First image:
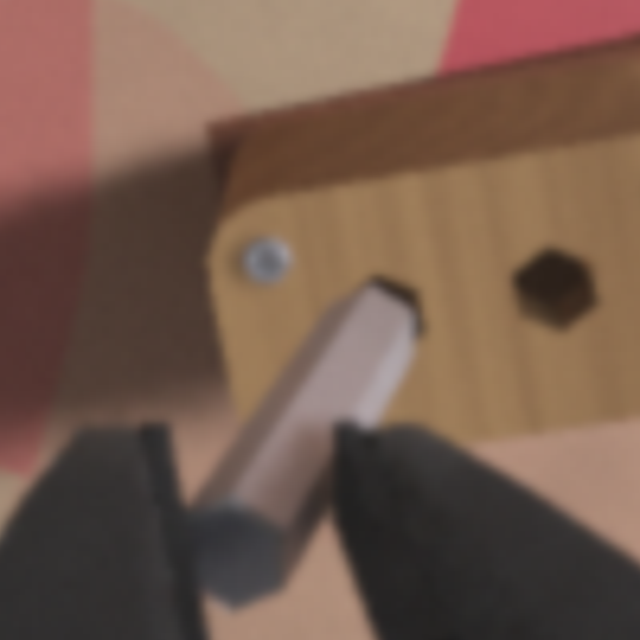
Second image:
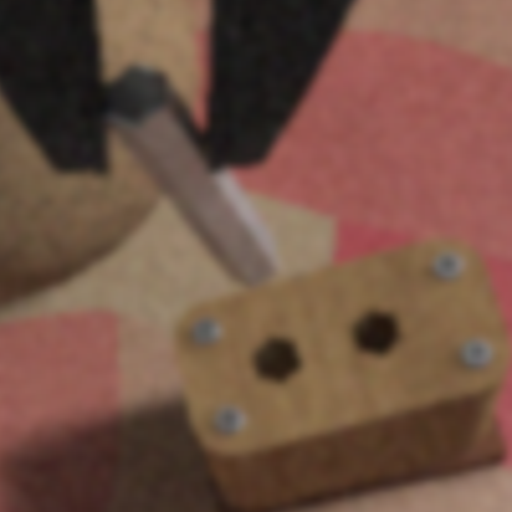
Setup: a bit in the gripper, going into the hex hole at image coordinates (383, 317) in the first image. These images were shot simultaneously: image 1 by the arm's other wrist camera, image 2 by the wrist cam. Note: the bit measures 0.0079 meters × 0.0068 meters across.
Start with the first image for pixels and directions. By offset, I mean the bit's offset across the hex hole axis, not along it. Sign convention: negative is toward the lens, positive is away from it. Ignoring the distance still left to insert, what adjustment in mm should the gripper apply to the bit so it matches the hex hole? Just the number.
5.6

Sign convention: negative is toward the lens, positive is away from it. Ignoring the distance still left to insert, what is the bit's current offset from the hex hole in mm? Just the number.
-5.6

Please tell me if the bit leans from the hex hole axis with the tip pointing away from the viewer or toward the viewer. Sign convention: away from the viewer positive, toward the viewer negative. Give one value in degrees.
-1

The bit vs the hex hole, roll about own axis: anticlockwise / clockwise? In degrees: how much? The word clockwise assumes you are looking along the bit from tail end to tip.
Clockwise, 11°

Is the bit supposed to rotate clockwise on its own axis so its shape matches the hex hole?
No

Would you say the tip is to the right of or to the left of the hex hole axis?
Left
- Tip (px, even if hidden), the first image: [371, 329]
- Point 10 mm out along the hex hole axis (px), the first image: [384, 348]
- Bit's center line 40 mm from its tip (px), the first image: [259, 509]
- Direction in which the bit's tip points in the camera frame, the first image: [0.30, -0.16, 0.94]
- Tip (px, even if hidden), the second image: [254, 263]
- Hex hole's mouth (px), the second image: [276, 359]
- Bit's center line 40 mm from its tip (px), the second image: [158, 129]
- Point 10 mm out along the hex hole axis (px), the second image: [272, 336]
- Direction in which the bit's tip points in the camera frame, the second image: [0.33, 0.23, 0.92]
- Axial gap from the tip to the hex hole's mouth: 23.5 mm
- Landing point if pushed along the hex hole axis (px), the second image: [266, 326]
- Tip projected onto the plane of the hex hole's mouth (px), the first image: [369, 257]
